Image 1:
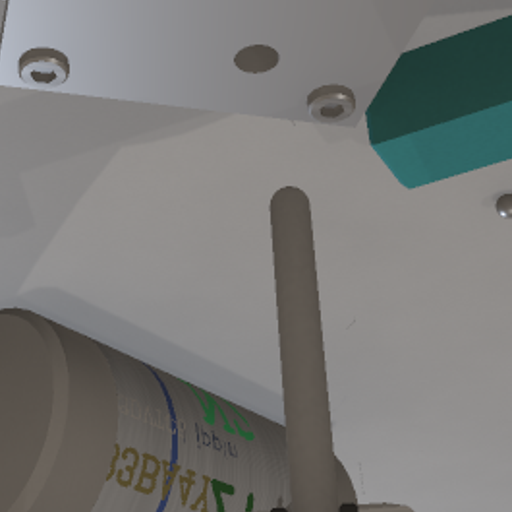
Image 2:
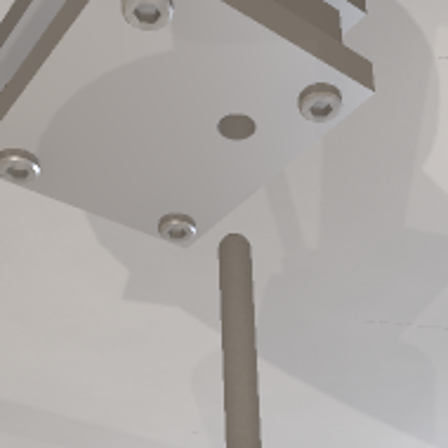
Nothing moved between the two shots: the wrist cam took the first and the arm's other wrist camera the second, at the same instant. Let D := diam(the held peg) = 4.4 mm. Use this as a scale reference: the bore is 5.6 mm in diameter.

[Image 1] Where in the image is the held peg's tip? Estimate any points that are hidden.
[288, 189]
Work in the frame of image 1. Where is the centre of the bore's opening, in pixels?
[256, 59]
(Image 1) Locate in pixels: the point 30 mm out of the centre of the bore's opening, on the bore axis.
[275, 278]
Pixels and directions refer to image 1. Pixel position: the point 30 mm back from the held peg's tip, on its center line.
[311, 458]
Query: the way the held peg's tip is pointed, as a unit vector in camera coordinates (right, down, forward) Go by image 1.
[-0.02, -0.81, 0.59]
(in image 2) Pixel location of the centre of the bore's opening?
[236, 127]
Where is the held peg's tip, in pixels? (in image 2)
[234, 235]
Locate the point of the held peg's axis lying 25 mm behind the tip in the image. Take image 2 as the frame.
[241, 406]
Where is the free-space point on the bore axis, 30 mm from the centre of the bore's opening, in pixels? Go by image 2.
[245, 309]
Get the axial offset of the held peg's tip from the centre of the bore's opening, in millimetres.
20.2 mm
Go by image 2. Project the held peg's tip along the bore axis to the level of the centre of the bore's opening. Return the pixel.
[228, 114]
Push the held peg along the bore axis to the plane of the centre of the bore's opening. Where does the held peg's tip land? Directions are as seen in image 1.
[274, 48]
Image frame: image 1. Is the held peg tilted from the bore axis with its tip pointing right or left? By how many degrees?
Right, 1°
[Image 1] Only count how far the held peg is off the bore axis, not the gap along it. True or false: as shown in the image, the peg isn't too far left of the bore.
True
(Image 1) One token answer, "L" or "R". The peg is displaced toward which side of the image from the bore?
R
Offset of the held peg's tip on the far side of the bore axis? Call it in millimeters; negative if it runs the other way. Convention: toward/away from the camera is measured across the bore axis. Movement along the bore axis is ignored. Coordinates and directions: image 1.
-1.8
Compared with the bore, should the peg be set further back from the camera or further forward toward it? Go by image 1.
Further back
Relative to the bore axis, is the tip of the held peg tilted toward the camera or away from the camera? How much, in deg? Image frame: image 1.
0°
